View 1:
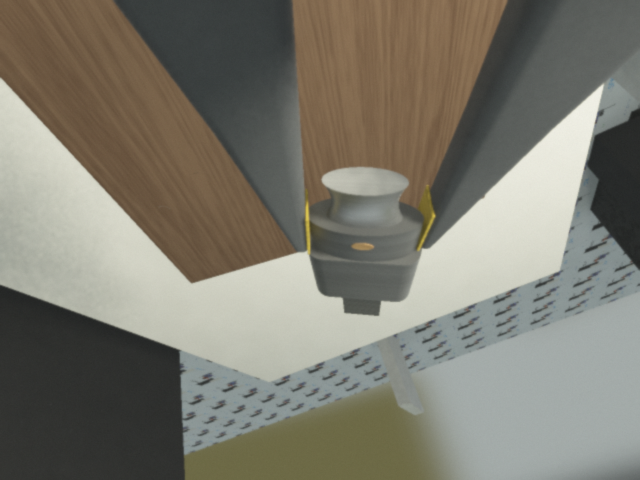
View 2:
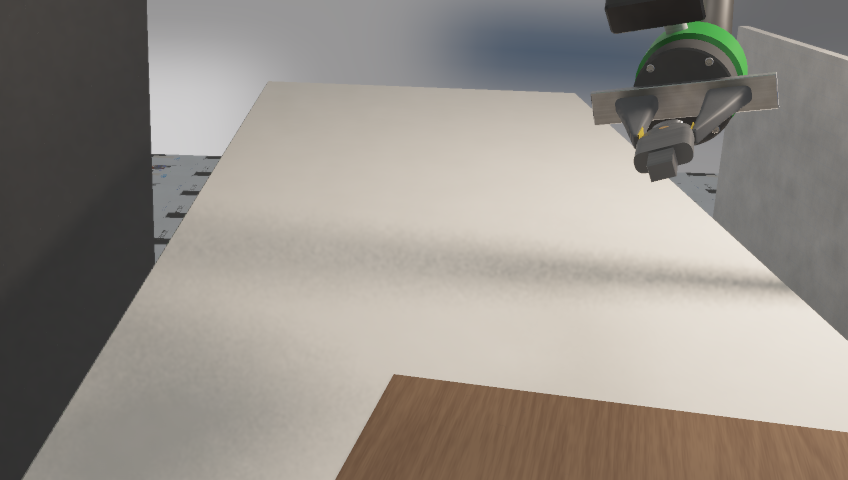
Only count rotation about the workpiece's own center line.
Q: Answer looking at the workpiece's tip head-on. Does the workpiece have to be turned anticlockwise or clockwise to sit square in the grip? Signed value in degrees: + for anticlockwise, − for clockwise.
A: -9
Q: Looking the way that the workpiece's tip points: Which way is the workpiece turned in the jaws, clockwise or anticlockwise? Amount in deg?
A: clockwise, 9°
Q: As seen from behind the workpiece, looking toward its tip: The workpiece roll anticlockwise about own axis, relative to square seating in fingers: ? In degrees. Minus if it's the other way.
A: -9
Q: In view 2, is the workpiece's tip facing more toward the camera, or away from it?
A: toward
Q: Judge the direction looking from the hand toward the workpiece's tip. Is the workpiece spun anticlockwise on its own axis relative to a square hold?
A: no
